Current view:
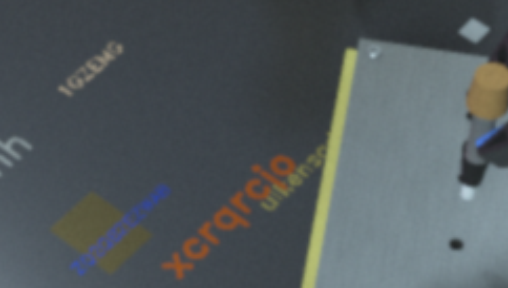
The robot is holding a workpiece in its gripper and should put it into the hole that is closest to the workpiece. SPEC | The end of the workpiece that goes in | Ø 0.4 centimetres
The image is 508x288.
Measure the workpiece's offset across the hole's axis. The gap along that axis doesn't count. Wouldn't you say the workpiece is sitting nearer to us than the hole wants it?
No
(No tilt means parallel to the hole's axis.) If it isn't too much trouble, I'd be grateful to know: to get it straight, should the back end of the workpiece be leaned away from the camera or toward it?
Toward
